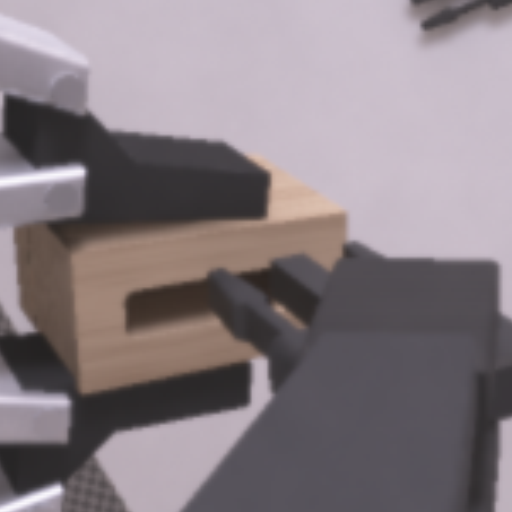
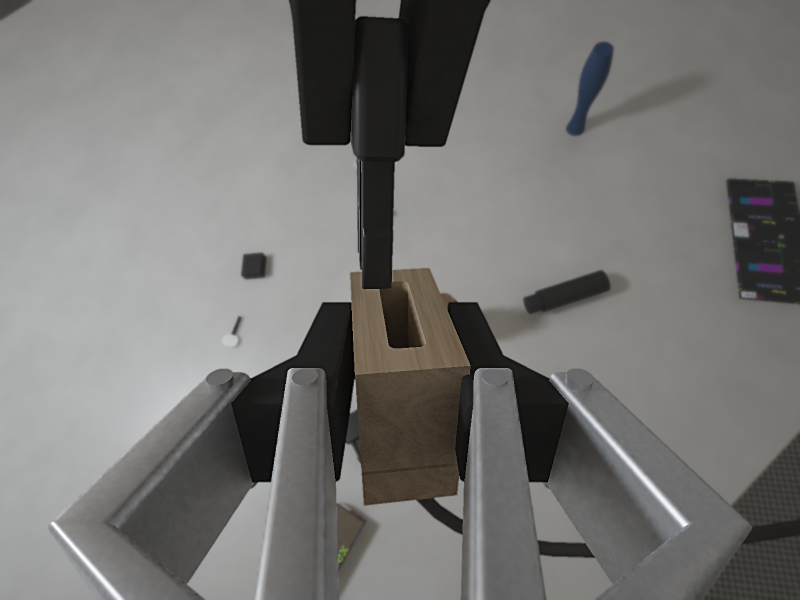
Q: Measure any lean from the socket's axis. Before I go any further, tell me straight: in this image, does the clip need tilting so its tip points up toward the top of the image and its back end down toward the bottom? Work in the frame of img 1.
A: No

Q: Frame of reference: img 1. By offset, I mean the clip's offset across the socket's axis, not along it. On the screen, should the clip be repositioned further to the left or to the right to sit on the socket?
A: It should be repositioned further to the left.

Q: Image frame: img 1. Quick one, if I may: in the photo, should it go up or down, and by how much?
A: Down, 5 mm

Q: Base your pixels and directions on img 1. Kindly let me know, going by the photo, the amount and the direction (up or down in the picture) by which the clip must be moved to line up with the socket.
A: Down, 5 mm

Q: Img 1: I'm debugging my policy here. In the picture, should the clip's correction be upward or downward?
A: Downward

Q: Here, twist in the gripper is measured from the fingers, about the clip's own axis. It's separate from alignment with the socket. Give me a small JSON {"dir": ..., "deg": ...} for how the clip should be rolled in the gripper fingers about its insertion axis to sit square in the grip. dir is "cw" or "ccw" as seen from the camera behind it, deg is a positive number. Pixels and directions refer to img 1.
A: {"dir": "ccw", "deg": 3}

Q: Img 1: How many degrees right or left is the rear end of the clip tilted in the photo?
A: 3° right.

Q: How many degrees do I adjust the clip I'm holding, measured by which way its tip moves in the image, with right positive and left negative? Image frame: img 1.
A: 3°

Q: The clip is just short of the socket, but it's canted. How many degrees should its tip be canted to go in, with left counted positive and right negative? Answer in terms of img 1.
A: -3°
